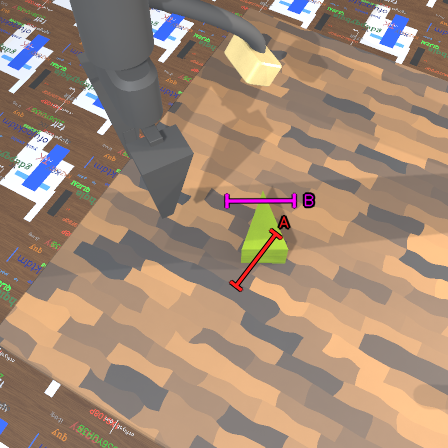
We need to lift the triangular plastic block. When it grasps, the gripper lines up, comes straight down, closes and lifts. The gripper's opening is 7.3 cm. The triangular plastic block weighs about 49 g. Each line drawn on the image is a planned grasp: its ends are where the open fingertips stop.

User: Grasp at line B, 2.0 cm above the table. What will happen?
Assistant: It's held firmly, and lifts cleanly.
